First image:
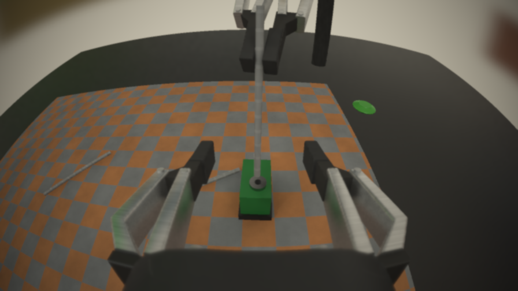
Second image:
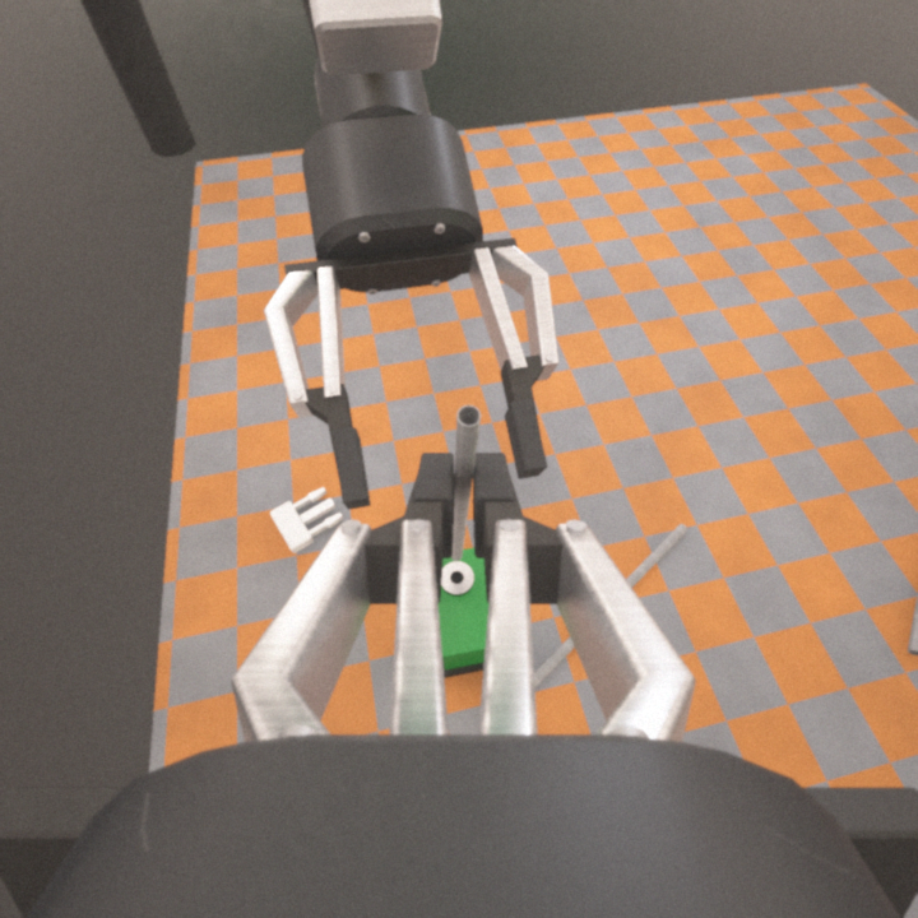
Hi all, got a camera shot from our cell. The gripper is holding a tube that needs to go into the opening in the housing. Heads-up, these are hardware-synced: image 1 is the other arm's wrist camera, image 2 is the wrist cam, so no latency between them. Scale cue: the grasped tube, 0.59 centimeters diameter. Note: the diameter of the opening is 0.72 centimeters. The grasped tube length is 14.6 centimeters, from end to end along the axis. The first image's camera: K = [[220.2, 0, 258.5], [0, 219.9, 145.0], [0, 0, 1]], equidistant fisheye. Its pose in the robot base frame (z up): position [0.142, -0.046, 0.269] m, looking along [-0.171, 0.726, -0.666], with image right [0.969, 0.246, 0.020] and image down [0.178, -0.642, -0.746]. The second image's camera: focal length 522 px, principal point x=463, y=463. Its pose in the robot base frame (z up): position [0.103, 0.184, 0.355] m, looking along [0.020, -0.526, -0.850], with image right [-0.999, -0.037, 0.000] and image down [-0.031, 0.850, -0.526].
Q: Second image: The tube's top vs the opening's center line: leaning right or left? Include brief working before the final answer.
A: Tip at x=456, y=554
50 mm back along its center line: x=458, y=526
If it were straight, that would be at x=455, y=509
The difference has a component of 3.4 px right
At about 2.41 px/mm, that's 3.4 / 2.41 = 1.4 mm
Its top leans asin(1.4 / 50) = 2° that way, so its tip points left
Final answer: right
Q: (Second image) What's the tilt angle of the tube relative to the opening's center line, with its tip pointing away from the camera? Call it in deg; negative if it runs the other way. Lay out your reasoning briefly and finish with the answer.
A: If it were straight, the tube would be seen about 22° from end-on
It's seen about 13° from end-on
Its top leans 22 - 13 = 9° towards the camera, so its tip points away from the camera
Final answer: 9
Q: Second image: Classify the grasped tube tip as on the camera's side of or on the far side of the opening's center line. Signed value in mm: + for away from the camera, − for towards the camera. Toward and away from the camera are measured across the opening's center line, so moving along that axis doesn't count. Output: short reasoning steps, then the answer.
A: The second image: tip at x=456, y=554, opening at x=456, y=577
The first image: tip at x=257, y=175, opening at x=258, y=181
Let g be the gap along the axis, d the offset away from the second image's camera, and s the offset to the right in the second image
s ≈ 0.1 mm
In the second image it looks 11.0 mm out along the axis: 0.33 g + 0.94 d = 11.0
In the first image it looks 6.3 mm out along the axis: 0.63 g - 0.77 d + 0.12 s = 6.3
Solving: g = 17.0 mm, d = 5.7 mm
Final answer: 5.7
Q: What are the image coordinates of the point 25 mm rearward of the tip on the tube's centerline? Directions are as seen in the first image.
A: x=257, y=153
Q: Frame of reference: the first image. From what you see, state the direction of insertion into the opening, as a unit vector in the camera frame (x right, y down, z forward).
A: [-0.02, 0.75, 0.67]
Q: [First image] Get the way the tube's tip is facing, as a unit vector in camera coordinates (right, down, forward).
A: [-0.02, 0.84, 0.54]
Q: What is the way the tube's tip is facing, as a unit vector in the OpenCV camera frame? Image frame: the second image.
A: [-0.03, 0.39, 0.92]
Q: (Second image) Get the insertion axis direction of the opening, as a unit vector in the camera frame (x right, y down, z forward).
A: [0.00, 0.53, 0.85]
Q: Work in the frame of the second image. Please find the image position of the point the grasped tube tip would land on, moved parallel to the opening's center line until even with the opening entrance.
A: x=456, y=567
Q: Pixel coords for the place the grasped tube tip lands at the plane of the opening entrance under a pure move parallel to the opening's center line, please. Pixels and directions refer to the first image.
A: x=256, y=186
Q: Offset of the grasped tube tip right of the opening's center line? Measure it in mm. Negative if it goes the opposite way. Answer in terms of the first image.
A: -1.0
